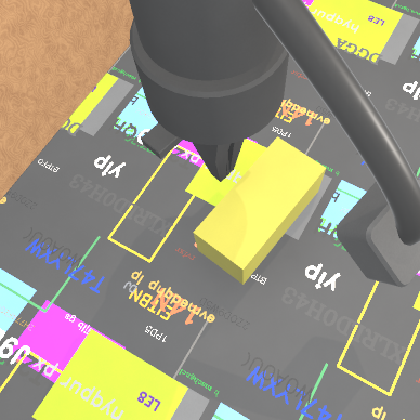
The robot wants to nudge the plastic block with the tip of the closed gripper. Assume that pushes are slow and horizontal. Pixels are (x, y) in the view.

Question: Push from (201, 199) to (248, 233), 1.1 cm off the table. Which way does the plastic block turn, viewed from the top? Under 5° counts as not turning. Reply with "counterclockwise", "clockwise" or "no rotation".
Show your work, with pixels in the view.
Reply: In the view, it goes mostly right.
The center of mass is at (260, 210).
The push's line passes below the center of mass.
Pushing right, below the center of mass, turns it counterclockwise.
Answer: counterclockwise
